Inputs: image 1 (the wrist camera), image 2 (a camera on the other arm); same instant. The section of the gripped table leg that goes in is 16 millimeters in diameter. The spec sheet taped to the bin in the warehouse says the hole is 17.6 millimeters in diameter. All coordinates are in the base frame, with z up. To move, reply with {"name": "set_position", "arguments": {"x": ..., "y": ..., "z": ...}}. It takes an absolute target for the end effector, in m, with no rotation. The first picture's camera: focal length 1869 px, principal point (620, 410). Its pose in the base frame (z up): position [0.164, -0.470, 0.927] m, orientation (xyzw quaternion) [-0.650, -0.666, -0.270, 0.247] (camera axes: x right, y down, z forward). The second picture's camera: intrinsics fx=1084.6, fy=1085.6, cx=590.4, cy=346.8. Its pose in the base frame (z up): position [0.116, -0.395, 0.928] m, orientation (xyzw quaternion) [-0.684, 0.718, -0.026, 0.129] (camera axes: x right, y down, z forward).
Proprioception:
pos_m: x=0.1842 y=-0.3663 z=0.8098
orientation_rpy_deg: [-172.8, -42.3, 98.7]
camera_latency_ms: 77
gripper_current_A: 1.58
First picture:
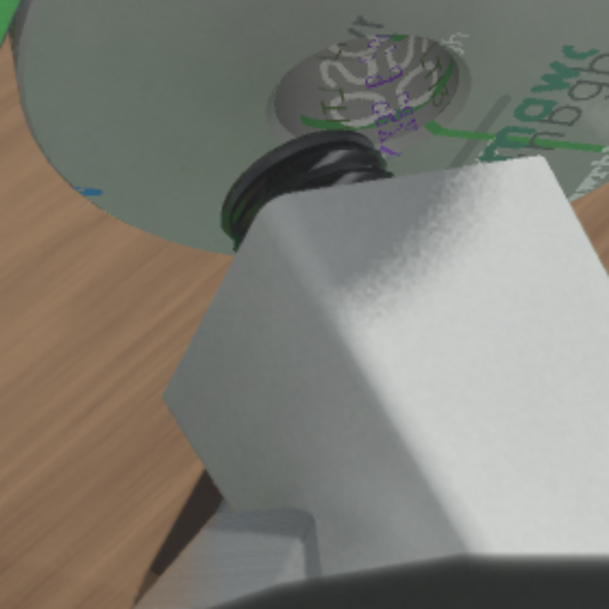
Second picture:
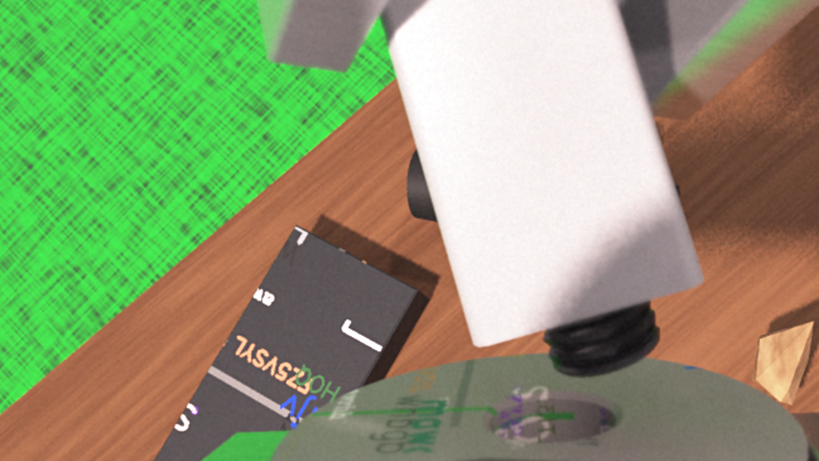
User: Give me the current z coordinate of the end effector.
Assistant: 0.8098
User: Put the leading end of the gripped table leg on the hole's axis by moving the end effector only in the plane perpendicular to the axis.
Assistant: {"name": "set_position", "arguments": {"x": 0.1827, "y": -0.3589, "z": 0.8135}}
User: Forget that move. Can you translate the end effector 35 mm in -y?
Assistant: {"name": "set_position", "arguments": {"x": 0.1842, "y": -0.4013, "z": 0.8098}}
